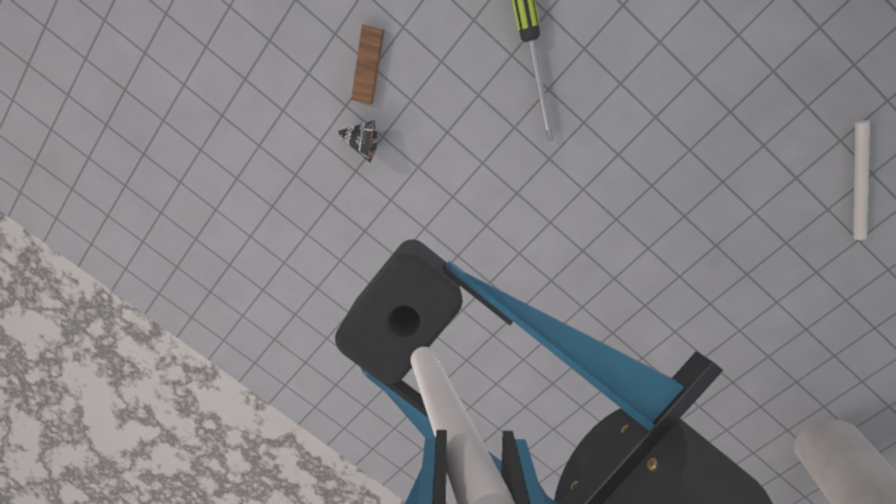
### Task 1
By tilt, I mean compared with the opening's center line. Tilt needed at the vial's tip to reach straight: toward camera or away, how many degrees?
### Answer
Toward, 5°

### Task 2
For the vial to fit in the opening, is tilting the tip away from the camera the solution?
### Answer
No

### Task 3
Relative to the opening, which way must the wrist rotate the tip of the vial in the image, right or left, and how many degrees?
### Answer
Right, 7 degrees

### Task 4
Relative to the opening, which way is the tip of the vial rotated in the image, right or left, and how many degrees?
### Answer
Left, 7 degrees

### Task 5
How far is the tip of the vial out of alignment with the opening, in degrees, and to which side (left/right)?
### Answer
7 degrees, left

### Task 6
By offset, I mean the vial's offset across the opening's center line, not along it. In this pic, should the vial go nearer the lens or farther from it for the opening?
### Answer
Nearer

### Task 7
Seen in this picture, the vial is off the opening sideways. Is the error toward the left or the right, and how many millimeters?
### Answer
Toward the right, 8 mm

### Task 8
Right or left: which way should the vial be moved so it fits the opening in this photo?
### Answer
left
